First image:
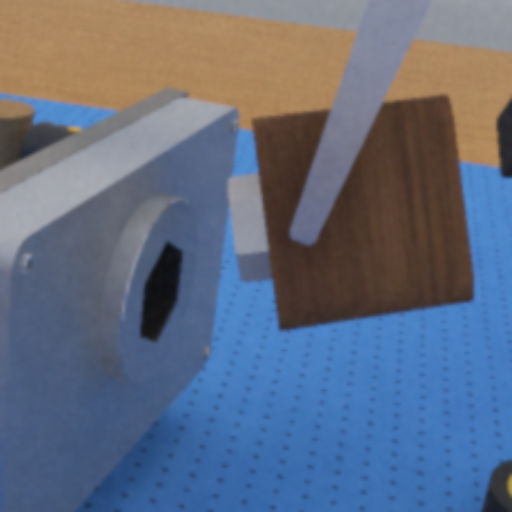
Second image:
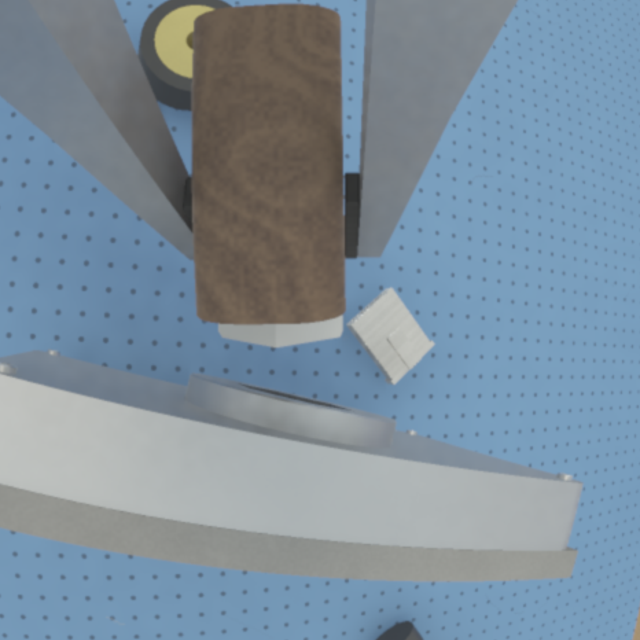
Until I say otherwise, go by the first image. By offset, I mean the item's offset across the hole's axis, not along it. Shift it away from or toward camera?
Toward
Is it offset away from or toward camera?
Away
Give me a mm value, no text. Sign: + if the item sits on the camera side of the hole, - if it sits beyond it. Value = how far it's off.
-4
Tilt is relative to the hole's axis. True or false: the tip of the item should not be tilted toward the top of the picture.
False
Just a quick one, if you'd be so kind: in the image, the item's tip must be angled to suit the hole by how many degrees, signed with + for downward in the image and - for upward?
-22°
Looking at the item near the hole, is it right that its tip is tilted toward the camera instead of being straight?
Yes
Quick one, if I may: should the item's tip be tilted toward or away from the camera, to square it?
Away
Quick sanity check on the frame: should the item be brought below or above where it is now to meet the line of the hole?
Below
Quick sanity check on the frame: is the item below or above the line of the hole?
Above
